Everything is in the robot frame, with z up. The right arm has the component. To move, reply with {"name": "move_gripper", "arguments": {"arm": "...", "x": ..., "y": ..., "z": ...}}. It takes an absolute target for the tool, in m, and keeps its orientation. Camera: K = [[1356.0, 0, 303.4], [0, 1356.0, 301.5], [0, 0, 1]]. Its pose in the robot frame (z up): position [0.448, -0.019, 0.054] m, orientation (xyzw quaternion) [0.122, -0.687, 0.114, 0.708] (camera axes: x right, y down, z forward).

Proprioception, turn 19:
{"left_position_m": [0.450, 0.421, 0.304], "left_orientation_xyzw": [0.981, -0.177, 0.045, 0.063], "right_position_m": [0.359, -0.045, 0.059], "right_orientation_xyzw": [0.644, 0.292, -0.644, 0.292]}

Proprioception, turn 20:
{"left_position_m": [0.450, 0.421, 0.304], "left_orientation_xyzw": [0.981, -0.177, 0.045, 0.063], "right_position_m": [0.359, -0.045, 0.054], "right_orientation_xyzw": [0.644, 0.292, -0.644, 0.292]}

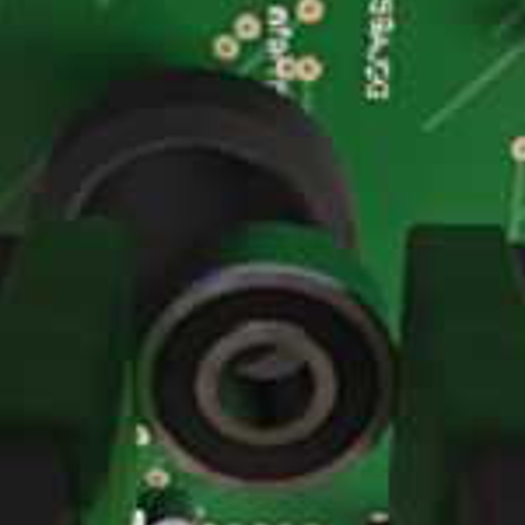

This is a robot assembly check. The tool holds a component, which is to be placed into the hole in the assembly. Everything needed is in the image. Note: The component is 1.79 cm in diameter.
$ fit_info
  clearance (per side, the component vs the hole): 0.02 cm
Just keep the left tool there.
{"name": "move_gripper", "arguments": {"arm": "left", "x": 0.450, "y": 0.421, "z": 0.304}}

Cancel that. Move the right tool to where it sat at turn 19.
{"name": "move_gripper", "arguments": {"arm": "right", "x": 0.359, "y": -0.045, "z": 0.059}}
